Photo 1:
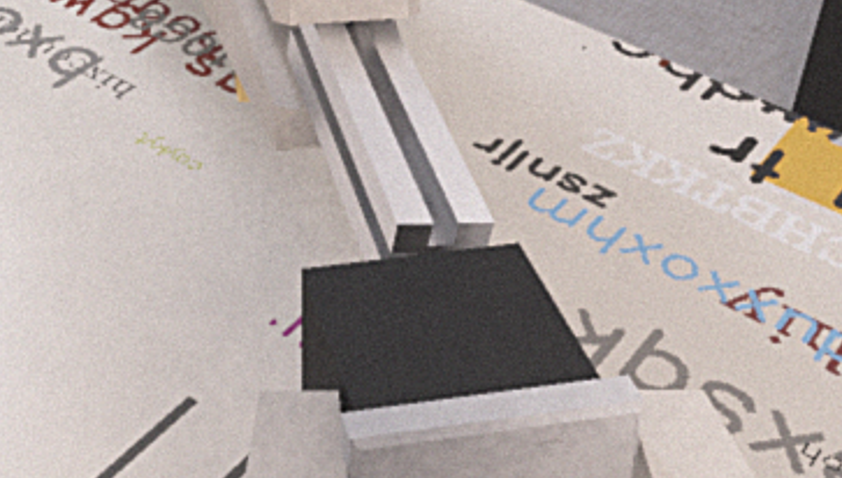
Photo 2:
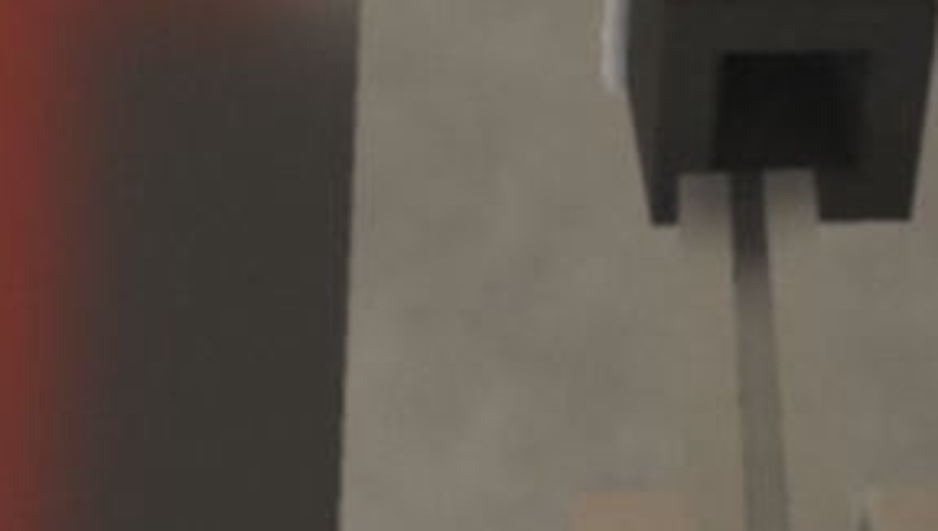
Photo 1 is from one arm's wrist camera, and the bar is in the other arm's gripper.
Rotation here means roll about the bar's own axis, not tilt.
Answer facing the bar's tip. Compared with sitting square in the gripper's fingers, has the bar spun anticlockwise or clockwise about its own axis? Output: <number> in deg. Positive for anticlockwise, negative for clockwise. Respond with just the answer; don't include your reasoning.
-7
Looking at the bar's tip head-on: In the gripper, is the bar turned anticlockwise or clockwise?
Clockwise
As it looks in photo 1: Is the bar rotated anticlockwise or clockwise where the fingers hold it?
Clockwise
